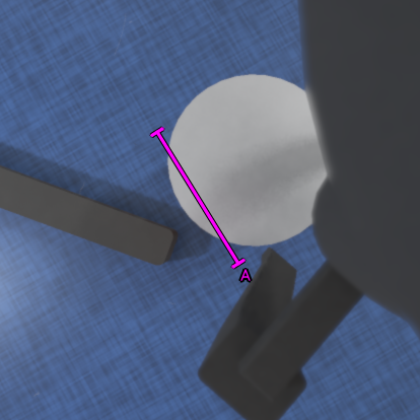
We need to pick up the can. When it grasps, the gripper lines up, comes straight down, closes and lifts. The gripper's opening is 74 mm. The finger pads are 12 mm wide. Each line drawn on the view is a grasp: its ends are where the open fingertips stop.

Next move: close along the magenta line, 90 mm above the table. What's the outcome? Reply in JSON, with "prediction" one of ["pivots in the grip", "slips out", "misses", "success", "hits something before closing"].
{"prediction": "slips out"}
